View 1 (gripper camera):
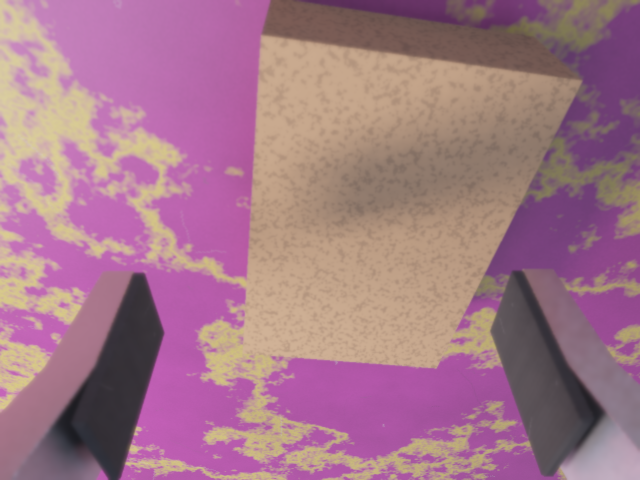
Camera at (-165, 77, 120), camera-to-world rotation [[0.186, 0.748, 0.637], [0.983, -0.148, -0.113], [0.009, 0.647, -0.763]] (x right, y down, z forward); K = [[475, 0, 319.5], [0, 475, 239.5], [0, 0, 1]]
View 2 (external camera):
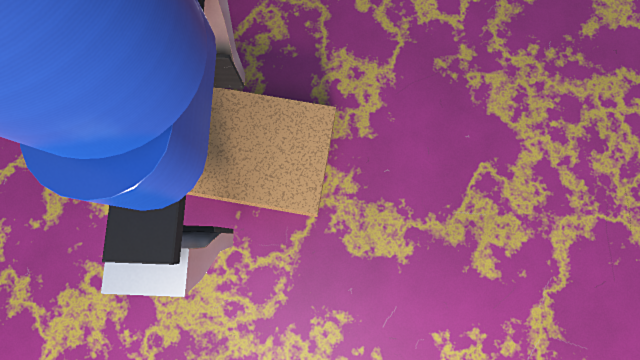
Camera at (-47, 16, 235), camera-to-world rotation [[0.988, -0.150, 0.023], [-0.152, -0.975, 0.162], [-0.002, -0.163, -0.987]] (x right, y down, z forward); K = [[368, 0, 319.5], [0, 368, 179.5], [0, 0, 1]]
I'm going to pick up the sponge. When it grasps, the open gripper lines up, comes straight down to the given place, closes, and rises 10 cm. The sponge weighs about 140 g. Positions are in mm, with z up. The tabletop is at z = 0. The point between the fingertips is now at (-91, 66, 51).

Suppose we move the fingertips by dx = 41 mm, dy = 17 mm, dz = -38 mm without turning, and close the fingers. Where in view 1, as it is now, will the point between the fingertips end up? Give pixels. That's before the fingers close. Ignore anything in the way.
(398, 292)

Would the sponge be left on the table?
Yes
